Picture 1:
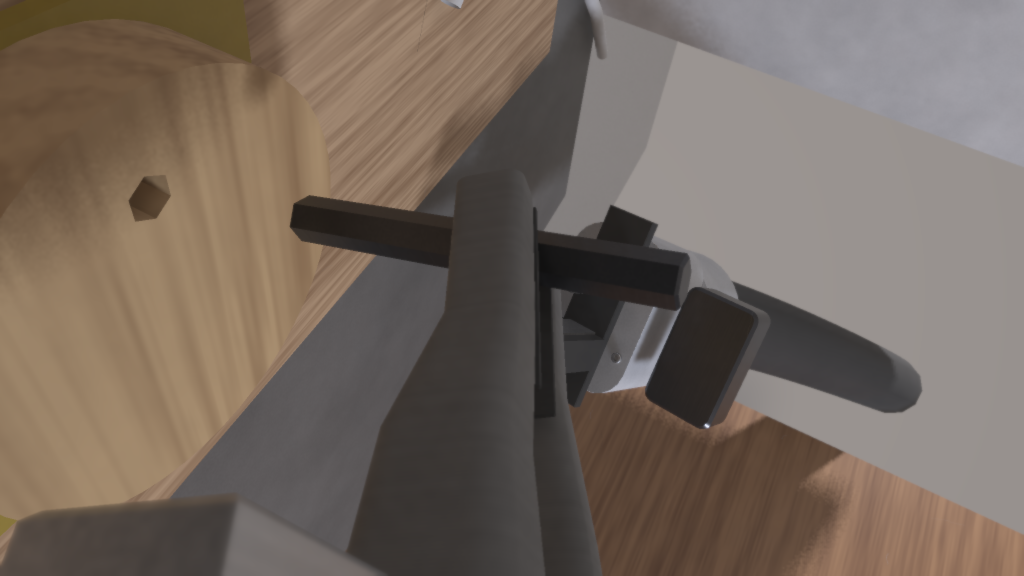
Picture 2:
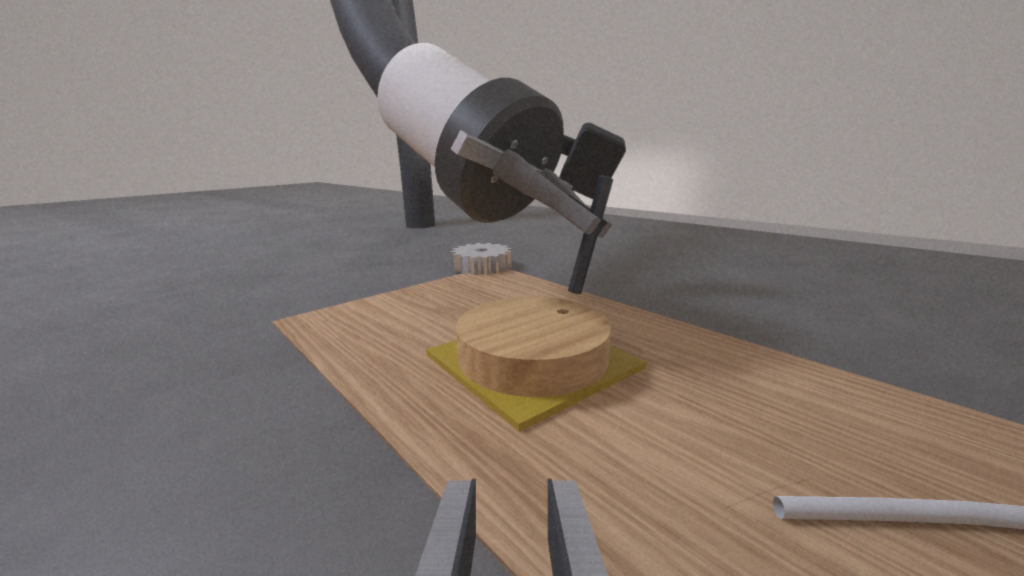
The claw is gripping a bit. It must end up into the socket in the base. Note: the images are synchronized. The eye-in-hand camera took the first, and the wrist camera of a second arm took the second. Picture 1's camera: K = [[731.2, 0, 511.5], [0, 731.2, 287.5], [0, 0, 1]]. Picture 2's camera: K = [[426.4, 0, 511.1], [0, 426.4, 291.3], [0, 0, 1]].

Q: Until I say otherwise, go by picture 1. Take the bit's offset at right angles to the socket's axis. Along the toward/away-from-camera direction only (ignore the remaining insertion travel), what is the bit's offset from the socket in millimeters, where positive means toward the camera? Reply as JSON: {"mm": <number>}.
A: {"mm": -12.8}
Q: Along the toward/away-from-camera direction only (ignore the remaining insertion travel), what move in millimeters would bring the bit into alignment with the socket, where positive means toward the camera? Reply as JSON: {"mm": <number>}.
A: {"mm": 12.8}
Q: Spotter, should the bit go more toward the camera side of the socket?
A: Yes
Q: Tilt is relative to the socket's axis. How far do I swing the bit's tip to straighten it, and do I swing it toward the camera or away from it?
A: 14°, toward the camera
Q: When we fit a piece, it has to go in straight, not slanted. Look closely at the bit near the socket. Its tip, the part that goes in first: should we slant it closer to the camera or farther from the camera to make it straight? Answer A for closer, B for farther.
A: A
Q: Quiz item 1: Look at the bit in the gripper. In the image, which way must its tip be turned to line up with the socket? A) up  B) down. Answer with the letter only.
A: A
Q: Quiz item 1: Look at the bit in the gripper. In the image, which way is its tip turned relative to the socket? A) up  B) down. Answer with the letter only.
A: B
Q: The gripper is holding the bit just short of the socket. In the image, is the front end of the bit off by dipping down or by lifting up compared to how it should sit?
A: down
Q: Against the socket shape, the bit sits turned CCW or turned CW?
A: CCW
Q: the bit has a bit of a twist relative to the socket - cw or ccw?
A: ccw
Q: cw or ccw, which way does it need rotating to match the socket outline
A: cw
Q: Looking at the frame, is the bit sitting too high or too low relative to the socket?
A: Too high
